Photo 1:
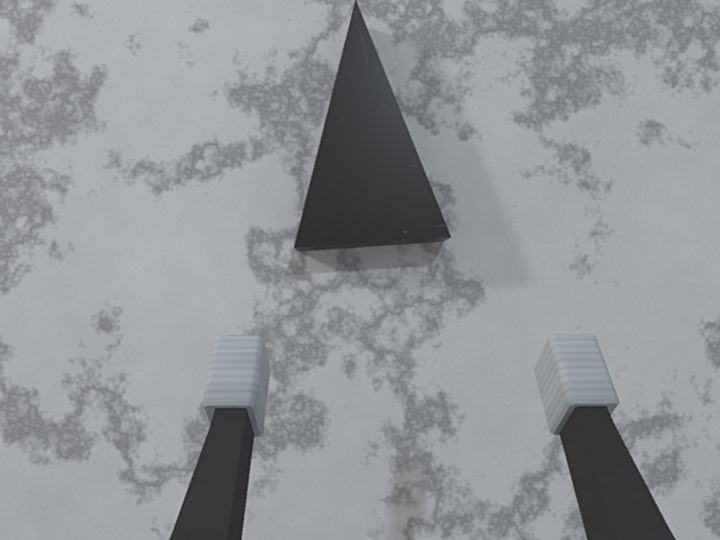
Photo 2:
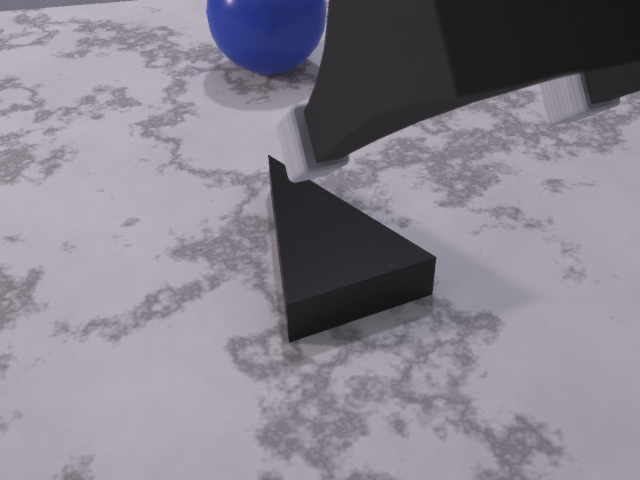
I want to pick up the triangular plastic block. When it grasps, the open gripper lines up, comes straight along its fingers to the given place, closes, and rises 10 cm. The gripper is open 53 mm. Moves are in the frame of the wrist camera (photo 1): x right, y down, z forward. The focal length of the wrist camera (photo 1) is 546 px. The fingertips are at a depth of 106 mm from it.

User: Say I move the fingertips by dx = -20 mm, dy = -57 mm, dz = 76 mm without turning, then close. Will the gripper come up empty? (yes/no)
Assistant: yes
